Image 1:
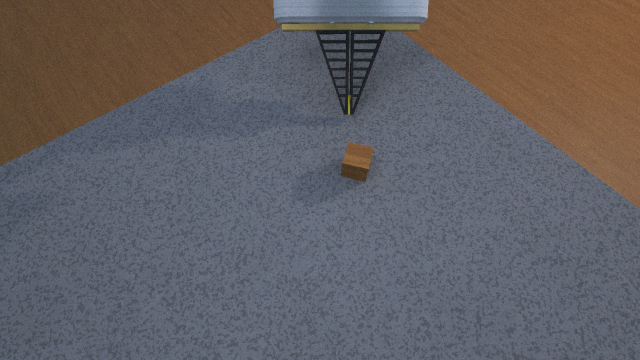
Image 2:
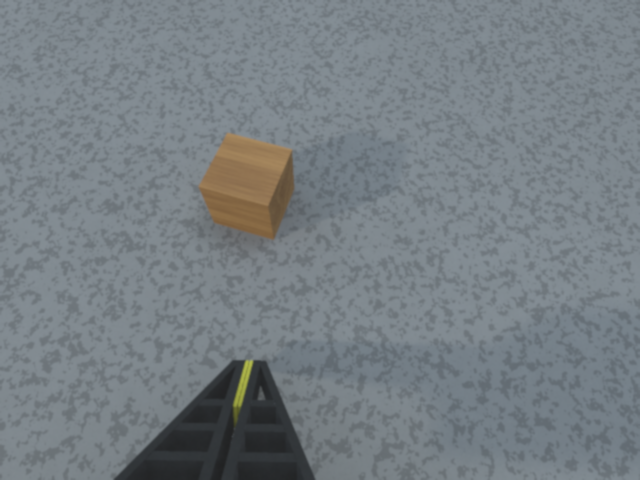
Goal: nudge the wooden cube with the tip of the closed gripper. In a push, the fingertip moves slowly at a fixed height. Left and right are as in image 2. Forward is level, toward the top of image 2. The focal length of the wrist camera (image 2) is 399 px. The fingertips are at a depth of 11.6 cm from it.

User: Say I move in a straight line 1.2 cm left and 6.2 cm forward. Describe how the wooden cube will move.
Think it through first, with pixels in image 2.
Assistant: The push goes from (249, 370) to (229, 191).
In image 2, it goes mostly up.
The center of mass is at (251, 187). Projected to the push's height, it's at (253, 196).
The push's line passes left of the center of mass.
Pushing up, left of the center of mass, turns it clockwise.
Answer: It slides, and turns clockwise by about 25° (seen from above).

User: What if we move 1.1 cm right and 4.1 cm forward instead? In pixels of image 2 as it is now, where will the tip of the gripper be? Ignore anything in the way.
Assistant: (292, 242)
